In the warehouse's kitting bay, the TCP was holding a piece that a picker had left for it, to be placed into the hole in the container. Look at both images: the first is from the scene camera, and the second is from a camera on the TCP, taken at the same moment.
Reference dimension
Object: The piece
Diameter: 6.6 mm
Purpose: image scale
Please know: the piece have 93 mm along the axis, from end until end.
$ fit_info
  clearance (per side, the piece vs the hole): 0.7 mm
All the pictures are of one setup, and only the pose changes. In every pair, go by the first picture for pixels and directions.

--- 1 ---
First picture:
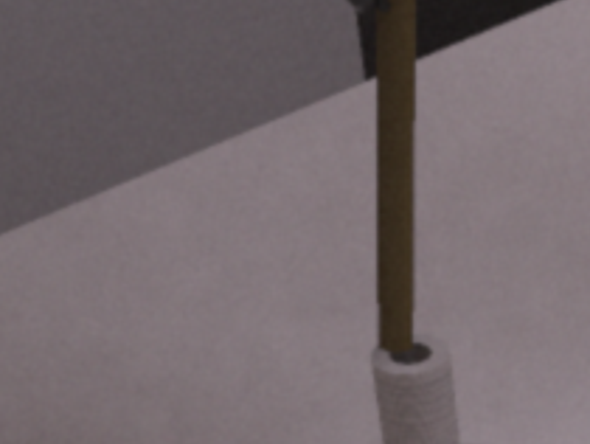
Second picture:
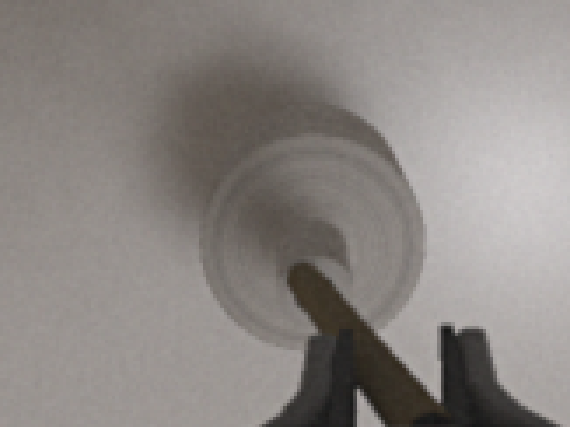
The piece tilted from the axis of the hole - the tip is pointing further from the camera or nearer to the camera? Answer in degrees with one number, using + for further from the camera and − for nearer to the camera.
-7
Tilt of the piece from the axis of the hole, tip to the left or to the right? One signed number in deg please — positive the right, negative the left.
-7
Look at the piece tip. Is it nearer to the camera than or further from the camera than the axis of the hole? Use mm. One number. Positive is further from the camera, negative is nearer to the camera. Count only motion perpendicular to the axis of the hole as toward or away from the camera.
2.5

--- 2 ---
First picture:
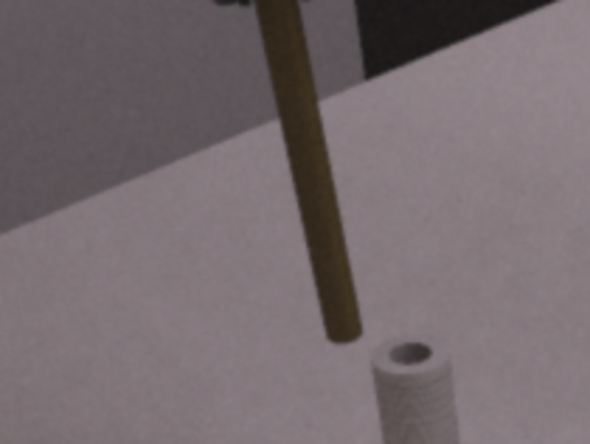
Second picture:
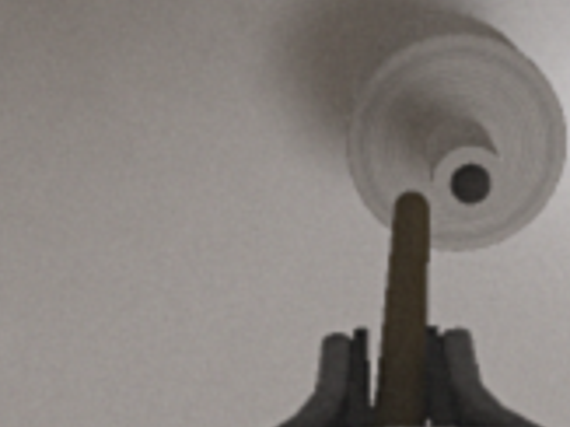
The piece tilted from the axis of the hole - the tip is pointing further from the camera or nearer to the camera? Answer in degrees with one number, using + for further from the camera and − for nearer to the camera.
5
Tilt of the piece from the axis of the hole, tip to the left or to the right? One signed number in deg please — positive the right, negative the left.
2
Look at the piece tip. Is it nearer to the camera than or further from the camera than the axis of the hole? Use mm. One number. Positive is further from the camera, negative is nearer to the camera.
-3.7

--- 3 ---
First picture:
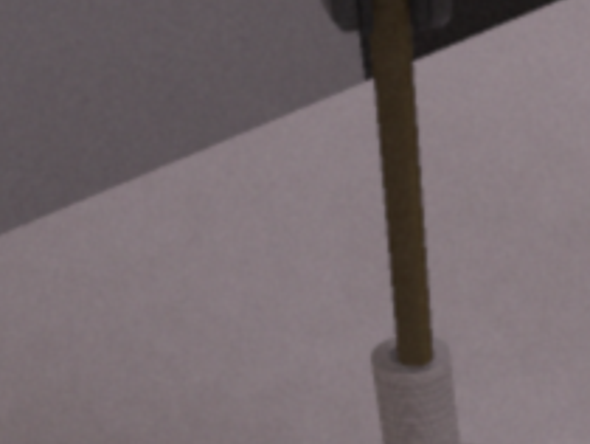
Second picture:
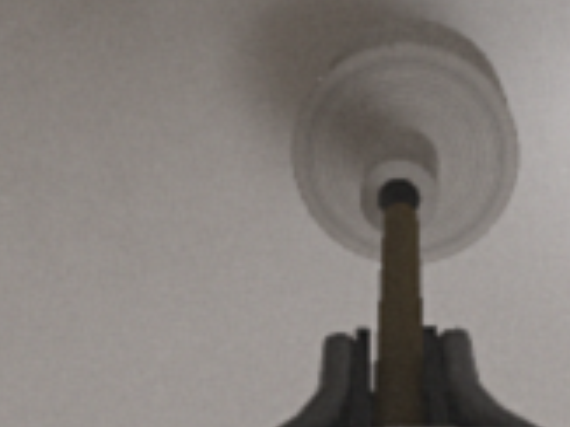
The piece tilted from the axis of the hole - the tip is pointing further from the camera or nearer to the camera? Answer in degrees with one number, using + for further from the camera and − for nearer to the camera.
2
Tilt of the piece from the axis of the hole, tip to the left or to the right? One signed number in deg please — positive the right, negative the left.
-2
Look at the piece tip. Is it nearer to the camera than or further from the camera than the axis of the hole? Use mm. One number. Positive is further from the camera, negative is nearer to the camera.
-3.6

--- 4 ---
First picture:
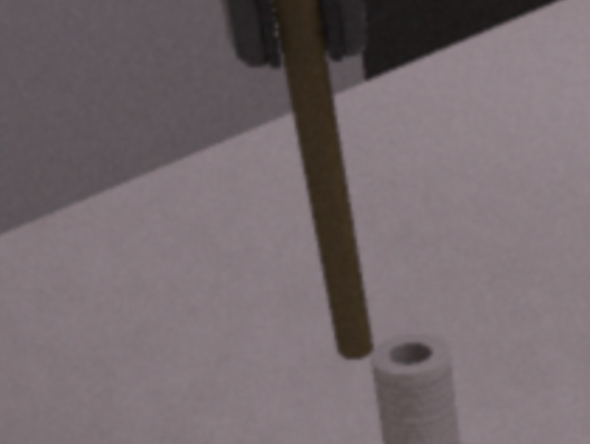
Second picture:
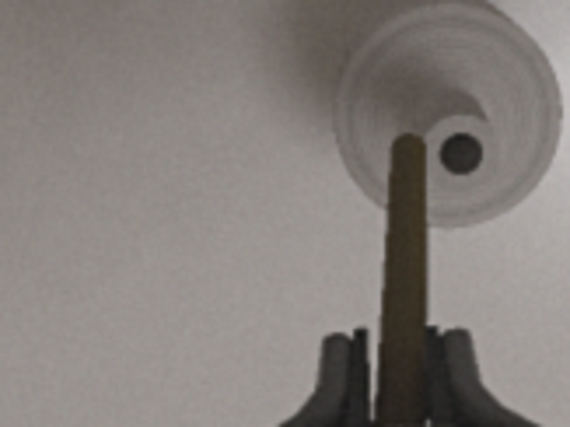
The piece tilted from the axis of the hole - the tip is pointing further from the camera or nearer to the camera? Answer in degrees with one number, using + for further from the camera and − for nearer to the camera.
15
